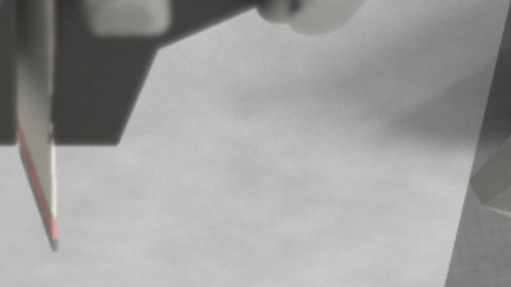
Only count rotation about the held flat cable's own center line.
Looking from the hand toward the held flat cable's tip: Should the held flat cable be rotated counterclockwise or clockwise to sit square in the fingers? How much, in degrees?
clockwise, 16.9 degrees

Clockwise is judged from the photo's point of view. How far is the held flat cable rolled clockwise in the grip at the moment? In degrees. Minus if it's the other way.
-16.9
